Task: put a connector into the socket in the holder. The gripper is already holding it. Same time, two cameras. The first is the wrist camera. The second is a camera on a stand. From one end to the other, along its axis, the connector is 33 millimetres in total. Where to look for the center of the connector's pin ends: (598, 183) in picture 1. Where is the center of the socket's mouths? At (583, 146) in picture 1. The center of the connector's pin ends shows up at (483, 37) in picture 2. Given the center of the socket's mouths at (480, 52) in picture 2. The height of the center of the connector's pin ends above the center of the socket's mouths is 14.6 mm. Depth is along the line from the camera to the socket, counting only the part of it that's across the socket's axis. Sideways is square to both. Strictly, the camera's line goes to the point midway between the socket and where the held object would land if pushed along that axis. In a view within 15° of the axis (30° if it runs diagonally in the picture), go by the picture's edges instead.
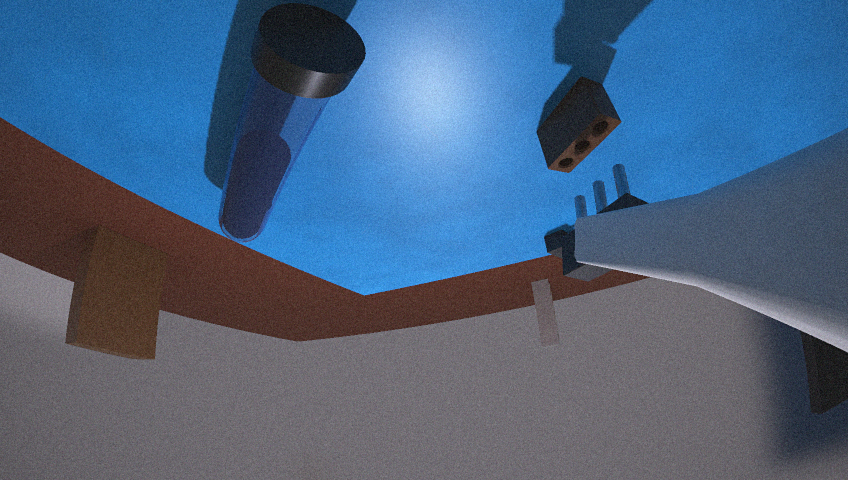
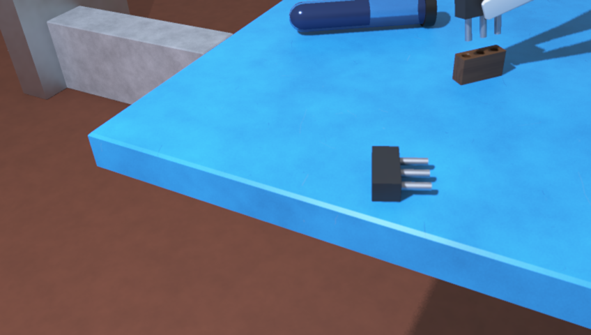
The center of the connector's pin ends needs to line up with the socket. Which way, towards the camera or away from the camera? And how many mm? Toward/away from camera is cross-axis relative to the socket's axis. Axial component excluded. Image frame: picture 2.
away, 6.3 mm

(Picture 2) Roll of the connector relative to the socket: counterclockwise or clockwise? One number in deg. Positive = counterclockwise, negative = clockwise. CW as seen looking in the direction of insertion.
-1

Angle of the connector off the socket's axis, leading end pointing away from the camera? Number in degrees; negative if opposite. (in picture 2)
-8

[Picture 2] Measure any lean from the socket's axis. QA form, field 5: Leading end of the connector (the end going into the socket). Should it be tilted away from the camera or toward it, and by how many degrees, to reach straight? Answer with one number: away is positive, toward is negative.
8°

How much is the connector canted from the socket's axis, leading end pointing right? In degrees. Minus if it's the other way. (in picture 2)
8

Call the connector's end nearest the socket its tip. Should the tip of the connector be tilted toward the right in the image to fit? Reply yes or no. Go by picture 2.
no
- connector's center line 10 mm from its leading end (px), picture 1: (601, 205)
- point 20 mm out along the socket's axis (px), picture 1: (599, 189)
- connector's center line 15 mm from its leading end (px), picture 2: (483, 15)
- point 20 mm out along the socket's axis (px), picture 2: (484, 26)
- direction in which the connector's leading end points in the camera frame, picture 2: [0.14, 0.89, 0.43]
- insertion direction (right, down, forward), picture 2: [0.05, 0.81, 0.59]
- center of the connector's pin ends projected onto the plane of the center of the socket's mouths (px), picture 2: (480, 55)
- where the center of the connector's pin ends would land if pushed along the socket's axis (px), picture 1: (587, 153)

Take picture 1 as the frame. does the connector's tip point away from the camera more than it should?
yes
